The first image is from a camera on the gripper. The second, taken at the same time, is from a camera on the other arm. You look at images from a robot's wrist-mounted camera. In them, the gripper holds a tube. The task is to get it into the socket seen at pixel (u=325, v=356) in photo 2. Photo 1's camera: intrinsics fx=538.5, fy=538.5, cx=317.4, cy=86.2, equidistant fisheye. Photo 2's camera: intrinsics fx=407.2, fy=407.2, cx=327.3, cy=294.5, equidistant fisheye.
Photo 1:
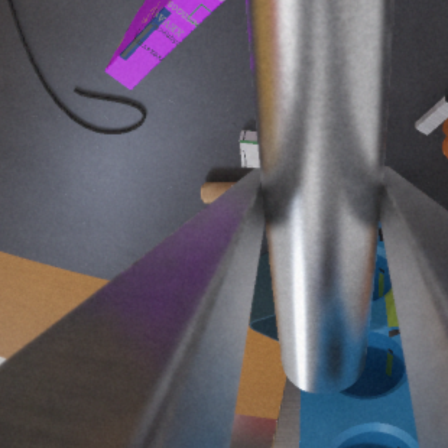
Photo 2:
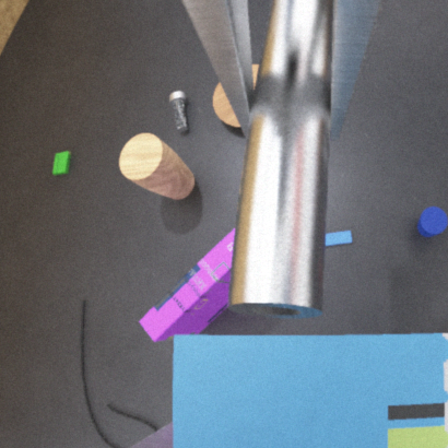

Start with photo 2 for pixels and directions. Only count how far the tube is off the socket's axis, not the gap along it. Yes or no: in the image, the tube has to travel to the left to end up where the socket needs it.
No
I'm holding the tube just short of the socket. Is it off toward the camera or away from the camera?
It's off toward the camera.
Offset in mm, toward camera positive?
4.4 mm
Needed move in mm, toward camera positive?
-4.4 mm
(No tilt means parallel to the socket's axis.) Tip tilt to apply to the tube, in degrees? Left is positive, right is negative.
-3°
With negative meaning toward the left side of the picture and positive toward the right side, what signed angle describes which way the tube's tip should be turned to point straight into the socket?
+3°
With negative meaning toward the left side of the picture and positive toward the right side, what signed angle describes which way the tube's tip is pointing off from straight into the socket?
-3°
